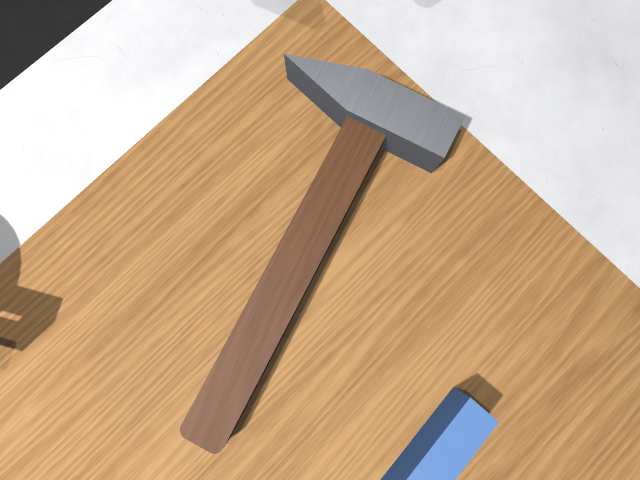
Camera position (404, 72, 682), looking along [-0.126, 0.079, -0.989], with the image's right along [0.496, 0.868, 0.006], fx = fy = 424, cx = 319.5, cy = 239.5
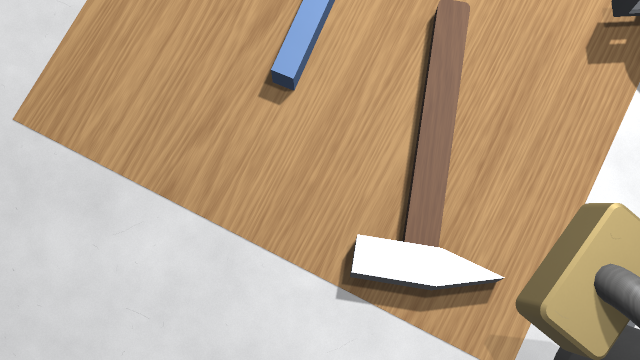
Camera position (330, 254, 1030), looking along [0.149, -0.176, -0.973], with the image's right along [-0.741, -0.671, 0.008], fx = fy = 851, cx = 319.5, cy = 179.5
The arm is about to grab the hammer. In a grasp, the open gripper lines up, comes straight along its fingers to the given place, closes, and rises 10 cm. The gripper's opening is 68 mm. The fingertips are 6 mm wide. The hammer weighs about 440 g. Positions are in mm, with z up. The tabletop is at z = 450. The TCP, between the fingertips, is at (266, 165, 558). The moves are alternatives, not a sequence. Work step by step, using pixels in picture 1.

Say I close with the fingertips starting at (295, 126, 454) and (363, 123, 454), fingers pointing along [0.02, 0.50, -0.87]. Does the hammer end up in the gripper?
Open fingertips: (305, 90) and (360, 192)
Their height above the table: 4 mm
Way in: a finger hits the hammer at (347, 203).
Answer: No.

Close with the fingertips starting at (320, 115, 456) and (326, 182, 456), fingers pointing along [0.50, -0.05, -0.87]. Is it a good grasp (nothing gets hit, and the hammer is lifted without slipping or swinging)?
Open fingertips: (309, 133) and (417, 86)
Their height above the table: 6 mm
Way in: clear.
The fingers overlap it by 24 mm from their tips.
Width at the pads: 36 mm
Once gripped, the pads press on it about 10° from head-on.
Weight: about 440 g
Center of mass: (371, 130)
The pads can hold that.
Answer: Yes.
